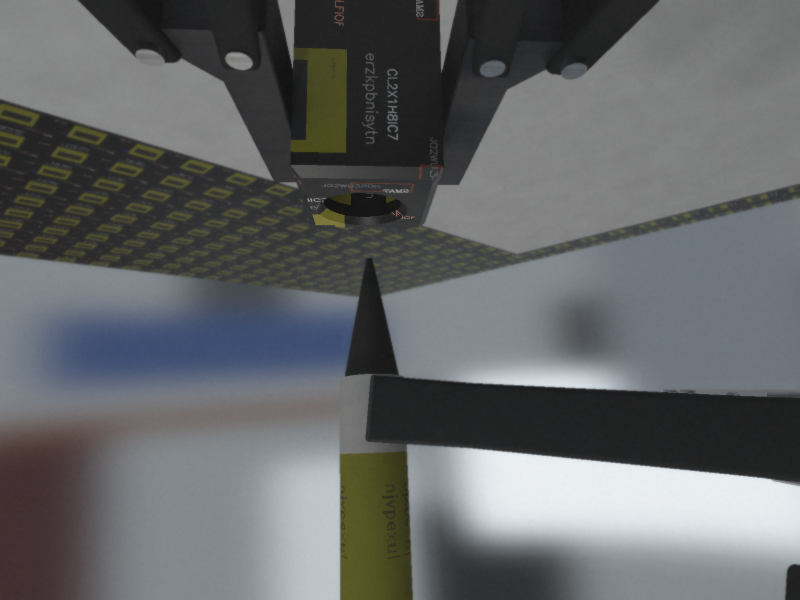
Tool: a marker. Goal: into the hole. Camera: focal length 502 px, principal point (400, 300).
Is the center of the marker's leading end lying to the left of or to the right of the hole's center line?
right
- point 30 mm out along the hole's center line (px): (362, 320)
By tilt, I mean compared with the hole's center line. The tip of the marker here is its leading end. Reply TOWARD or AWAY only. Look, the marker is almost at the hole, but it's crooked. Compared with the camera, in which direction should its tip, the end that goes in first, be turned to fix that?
TOWARD
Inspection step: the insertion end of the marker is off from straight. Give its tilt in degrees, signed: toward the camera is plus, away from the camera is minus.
-7°
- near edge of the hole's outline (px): (362, 196)
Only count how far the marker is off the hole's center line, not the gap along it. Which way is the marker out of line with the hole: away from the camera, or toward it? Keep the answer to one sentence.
It is out of line toward the camera.
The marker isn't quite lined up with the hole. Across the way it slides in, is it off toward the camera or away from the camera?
toward
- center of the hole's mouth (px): (362, 210)
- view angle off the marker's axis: 69°
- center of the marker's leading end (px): (369, 258)
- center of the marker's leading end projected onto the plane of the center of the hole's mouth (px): (369, 208)
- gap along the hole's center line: 13.7 mm
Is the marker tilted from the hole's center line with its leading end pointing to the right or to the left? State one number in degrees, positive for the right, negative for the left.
-1
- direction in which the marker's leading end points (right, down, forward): [-0.04, -0.96, 0.28]
